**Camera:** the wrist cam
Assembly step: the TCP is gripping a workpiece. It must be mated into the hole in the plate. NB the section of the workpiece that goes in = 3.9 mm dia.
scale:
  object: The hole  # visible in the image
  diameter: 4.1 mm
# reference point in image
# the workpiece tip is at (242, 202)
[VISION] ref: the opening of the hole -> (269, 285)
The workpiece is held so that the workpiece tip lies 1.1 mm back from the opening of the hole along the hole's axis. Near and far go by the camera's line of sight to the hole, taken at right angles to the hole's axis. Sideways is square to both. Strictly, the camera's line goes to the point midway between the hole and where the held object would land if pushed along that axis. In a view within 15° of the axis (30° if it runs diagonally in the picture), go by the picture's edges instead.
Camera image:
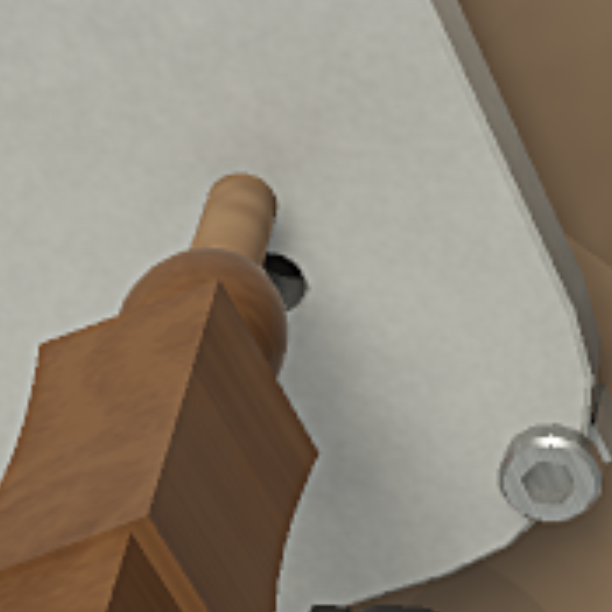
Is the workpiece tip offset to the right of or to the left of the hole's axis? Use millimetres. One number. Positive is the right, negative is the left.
-3.7
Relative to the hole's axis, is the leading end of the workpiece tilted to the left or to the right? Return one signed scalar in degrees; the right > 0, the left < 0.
-6
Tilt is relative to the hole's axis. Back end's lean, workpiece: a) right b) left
a
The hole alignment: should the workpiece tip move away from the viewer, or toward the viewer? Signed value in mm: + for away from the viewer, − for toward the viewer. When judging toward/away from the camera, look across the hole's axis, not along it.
4.7
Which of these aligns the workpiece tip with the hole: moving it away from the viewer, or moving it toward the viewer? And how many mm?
4.7 mm away
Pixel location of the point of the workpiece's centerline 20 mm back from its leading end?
(196, 357)
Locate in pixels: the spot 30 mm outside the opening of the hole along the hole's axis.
(112, 558)
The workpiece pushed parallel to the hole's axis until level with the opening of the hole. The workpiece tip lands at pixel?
(247, 195)
